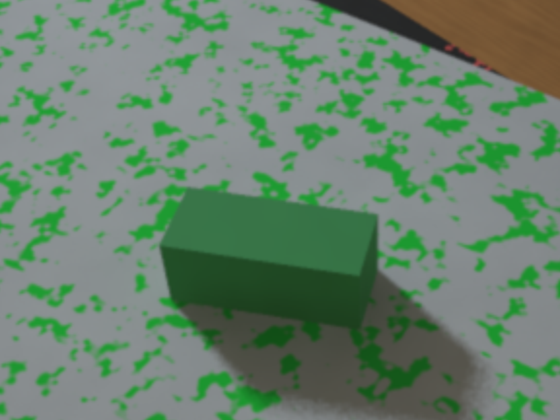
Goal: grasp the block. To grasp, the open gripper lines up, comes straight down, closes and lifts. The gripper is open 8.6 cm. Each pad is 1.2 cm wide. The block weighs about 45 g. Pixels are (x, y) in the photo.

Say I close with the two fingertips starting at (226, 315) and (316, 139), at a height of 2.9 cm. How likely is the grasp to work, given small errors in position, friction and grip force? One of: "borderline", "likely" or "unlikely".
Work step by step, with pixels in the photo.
Way in: clear.
Between the pads: nothing. They close 0.3 cm short of it.
Answer: unlikely
